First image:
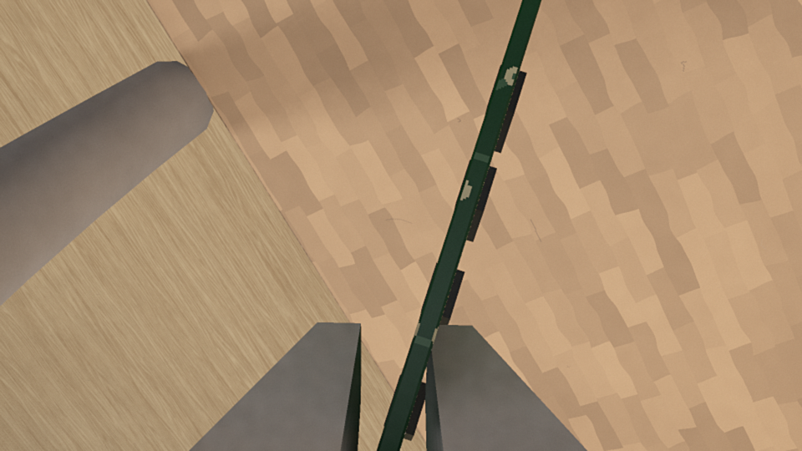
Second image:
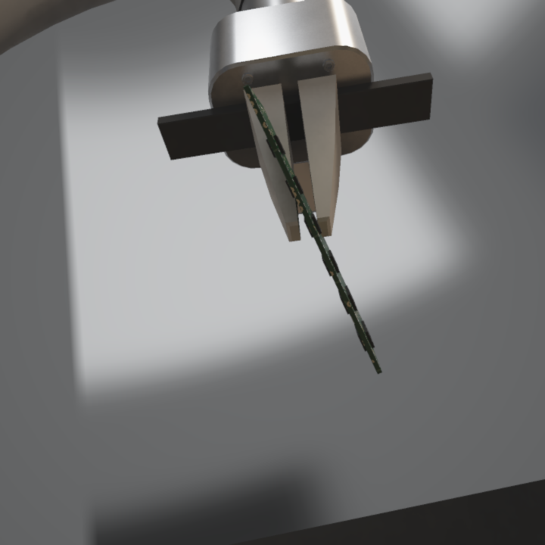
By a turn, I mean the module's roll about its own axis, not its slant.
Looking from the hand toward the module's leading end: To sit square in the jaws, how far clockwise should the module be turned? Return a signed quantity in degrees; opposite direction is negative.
-17
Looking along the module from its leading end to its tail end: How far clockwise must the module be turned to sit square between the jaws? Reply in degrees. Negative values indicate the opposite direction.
17
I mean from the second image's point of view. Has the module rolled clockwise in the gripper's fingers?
No
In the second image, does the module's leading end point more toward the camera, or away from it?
Toward
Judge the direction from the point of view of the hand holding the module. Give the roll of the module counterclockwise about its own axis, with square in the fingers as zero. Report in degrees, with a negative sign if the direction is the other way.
-17
